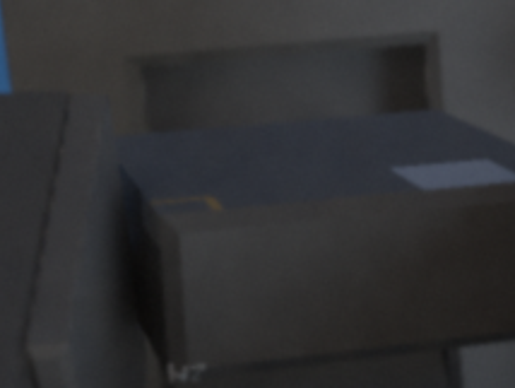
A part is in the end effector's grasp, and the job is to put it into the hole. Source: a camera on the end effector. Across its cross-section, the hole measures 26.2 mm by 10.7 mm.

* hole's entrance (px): (286, 115)
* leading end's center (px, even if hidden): (274, 185)
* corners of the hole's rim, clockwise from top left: (137, 69), (425, 45), (434, 161), (150, 184)
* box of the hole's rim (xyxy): [137, 45, 434, 184]
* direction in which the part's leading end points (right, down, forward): [-0.26, -0.20, 0.95]
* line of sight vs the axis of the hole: 11 degrees

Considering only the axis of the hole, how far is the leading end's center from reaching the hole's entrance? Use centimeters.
Unclear when looking along the axis: roughly 2.40 to 3.90 cm. A side view would help.
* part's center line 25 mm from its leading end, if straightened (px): (259, 281)
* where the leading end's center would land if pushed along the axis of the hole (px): (285, 115)

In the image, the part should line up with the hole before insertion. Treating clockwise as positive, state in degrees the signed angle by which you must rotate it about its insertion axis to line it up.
-3°

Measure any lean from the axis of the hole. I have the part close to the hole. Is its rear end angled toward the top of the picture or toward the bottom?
Top

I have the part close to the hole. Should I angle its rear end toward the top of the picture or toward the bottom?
Bottom

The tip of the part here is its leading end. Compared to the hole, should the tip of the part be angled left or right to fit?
Right.
